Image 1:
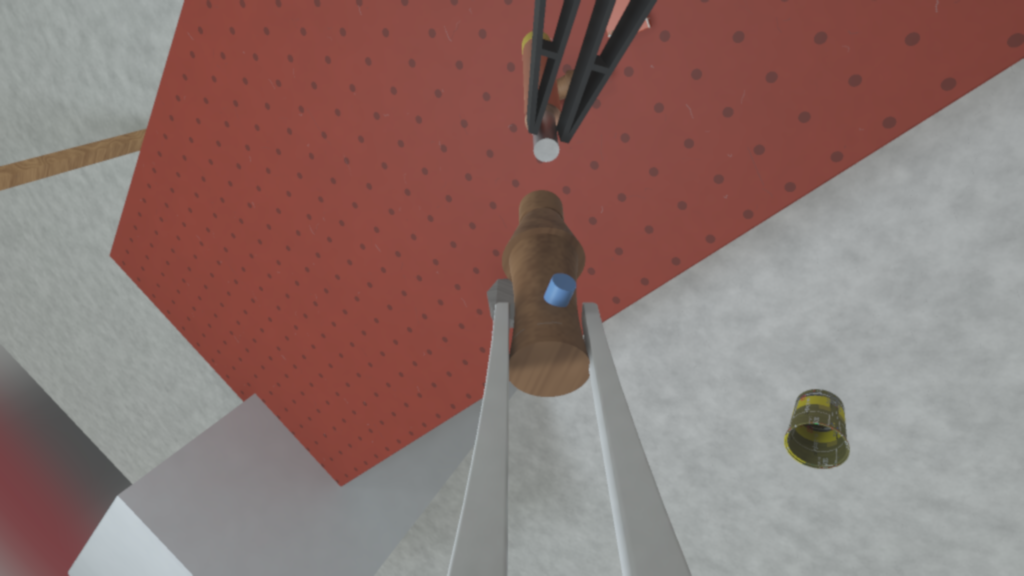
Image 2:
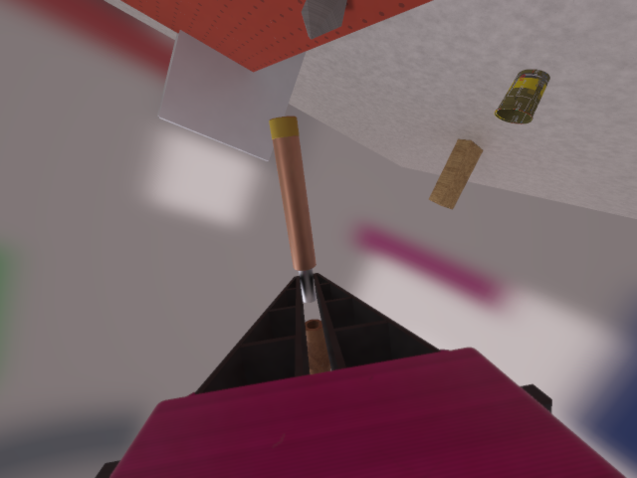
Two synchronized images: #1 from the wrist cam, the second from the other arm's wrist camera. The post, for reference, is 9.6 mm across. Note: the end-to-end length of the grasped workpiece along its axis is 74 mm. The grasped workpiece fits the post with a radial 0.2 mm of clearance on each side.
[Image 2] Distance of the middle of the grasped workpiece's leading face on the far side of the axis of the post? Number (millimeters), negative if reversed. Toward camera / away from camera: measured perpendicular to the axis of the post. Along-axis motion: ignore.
8.8

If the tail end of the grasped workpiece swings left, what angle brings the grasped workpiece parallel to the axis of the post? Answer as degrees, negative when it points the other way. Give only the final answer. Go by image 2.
-1
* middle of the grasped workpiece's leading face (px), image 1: (540, 208)
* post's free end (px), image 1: (546, 150)
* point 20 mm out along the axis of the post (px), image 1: (549, 177)
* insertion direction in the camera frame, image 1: [0.00, -0.66, 0.75]
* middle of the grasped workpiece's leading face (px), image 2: (313, 324)
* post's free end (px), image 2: (309, 299)
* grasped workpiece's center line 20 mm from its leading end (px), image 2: (316, 346)
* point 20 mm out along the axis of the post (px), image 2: (313, 324)
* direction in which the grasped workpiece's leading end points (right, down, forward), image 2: [-0.11, -0.94, -0.32]
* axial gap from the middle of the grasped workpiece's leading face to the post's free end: 26.4 mm
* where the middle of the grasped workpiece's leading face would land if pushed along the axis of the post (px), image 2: (308, 293)
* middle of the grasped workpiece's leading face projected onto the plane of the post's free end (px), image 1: (538, 170)

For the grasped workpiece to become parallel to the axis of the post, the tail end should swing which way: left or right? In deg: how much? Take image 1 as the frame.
right, 1°

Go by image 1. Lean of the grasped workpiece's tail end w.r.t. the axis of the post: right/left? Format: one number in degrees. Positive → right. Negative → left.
-1
